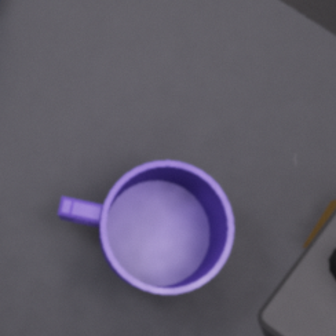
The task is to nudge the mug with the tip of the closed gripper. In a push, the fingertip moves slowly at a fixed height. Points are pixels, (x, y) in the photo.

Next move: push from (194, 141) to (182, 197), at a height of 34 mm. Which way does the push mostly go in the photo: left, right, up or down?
down

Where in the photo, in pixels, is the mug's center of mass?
(152, 229)

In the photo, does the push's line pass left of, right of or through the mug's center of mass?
Right of it

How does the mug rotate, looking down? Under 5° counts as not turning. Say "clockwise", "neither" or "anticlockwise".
clockwise
